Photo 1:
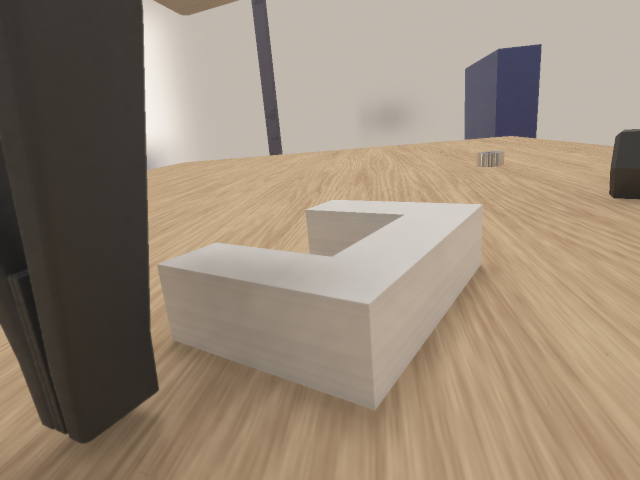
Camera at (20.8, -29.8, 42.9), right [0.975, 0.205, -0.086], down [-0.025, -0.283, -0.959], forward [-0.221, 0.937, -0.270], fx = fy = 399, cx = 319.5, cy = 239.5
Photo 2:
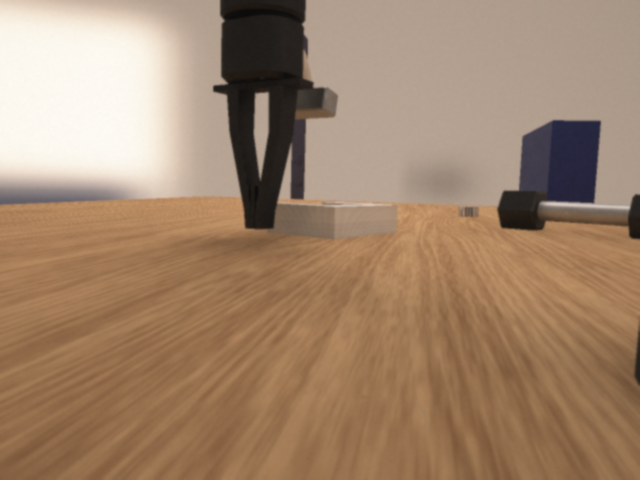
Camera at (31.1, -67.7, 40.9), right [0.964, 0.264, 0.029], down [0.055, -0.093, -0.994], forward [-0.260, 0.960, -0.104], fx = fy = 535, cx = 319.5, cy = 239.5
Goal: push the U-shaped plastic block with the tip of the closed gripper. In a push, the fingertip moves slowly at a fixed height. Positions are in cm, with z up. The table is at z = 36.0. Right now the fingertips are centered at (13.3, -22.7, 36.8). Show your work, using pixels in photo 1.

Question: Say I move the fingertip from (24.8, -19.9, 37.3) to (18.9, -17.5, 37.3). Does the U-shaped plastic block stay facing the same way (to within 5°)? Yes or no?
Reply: Center of mass: (361, 266)
Path: (576, 340) to (351, 298)
Looking along the push, its line passes 2.6 cm left of the center of mass.
Pushing on the left turns it clockwise.
Answer: No
